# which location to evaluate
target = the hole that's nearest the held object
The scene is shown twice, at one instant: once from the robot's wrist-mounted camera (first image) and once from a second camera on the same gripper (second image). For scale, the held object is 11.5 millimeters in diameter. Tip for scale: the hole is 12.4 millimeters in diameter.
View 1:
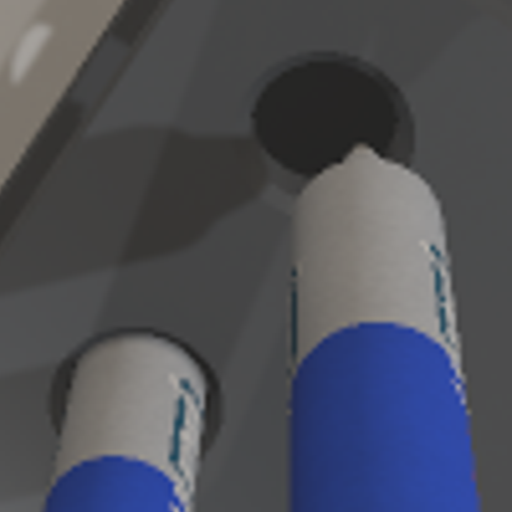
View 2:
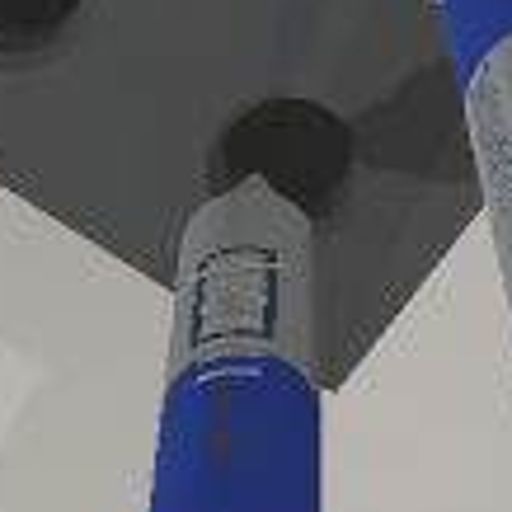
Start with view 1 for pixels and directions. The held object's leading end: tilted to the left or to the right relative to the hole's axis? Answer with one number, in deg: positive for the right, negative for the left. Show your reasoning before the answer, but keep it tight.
Leading end at (361, 152)
50 mm back along its center line: (378, 424)
If it were straight, that would be at (360, 427)
The difference has a component of 18.3 px to the right
At about 15.56 px/mm, that's 18.3 / 15.56 = 1.2 mm
Its back end leans asin(1.2 / 50) = 1° that way, so its leading end points to the left
Answer: -1

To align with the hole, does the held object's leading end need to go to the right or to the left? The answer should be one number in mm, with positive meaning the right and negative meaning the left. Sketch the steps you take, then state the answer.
Leading end at (361, 152), hole at (324, 138)
Gap along the axis ≈ 2.9 mm
Pushed straight in, it lands at (362, 139)
Its miss has a component of 37.6 px to the right
Scale that way ≈ 12.24 px/mm
Offset = 37.6 / 12.24 = 3.1 mm
Answer: -3.1

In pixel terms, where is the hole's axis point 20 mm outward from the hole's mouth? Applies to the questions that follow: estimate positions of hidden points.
(320, 231)

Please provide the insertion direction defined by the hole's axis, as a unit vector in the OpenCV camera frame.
[-0.02, -0.42, 0.91]

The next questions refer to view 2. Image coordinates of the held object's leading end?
(254, 178)

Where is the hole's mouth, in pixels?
(289, 168)

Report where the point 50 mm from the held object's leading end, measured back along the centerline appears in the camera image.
(239, 442)

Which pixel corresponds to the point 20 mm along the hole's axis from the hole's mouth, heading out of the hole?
(292, 256)

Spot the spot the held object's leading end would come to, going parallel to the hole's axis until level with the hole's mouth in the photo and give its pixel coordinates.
(254, 166)
